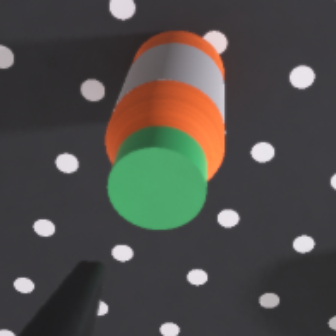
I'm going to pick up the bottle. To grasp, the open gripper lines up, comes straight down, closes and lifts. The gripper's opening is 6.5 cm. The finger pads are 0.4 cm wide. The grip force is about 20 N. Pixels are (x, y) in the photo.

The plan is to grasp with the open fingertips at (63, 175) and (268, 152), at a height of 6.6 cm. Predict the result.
It's held firmly, and lifts cleanly.
